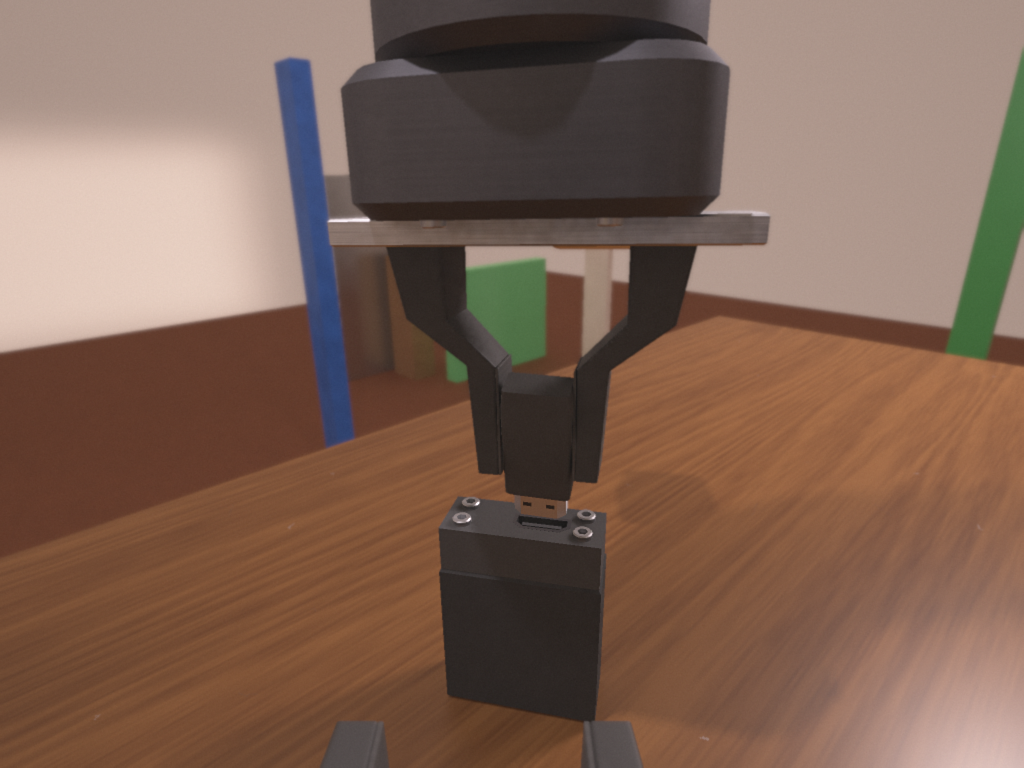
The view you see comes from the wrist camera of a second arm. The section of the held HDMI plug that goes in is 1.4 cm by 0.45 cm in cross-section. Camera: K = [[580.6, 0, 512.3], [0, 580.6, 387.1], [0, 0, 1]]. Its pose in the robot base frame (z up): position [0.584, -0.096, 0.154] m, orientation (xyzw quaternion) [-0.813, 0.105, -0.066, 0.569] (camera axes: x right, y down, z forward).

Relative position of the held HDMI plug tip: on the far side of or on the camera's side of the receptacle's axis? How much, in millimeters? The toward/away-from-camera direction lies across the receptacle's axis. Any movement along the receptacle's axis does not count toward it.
4.6 mm to the camera's side

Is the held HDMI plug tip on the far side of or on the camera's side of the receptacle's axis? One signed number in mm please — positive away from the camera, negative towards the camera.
-4.6

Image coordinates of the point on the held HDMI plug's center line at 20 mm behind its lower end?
[539, 454]

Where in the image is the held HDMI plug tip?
[540, 510]

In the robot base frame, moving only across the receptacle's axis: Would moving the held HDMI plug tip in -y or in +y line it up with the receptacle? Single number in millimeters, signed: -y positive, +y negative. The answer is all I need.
-4.3

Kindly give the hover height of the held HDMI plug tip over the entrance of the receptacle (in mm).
6.9

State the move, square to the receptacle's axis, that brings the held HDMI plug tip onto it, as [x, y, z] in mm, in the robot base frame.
[1.7, 4.3, 0.0]

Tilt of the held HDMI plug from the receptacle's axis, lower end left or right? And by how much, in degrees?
1° right

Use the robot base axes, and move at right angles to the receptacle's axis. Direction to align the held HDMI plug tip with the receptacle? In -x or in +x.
+x

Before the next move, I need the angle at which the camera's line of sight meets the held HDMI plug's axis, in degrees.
44

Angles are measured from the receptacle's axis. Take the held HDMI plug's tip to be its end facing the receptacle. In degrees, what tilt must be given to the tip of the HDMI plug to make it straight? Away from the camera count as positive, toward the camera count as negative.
-14°

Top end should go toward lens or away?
away

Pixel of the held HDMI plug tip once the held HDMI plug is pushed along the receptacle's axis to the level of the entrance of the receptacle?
[540, 532]

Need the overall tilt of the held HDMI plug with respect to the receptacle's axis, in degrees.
14
